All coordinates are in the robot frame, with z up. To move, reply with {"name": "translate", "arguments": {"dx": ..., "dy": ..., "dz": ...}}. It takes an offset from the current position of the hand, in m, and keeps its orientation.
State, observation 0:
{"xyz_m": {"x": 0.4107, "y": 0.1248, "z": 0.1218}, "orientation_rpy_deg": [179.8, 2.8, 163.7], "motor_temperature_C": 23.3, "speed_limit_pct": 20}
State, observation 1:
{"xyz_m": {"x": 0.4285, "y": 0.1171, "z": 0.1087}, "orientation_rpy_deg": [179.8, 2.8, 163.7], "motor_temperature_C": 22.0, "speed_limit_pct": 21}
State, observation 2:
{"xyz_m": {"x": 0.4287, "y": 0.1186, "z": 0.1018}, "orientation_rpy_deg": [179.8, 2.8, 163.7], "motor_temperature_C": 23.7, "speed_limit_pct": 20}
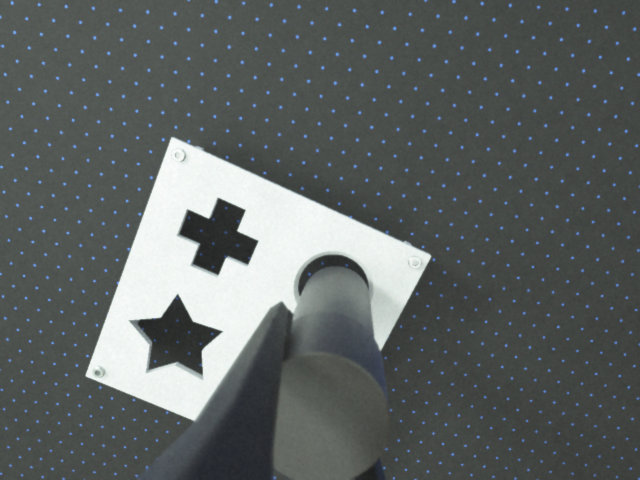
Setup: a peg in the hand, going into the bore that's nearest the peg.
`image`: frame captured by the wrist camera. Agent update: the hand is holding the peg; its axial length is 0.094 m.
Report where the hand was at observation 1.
{"x": 0.4285, "y": 0.1171, "z": 0.1087}
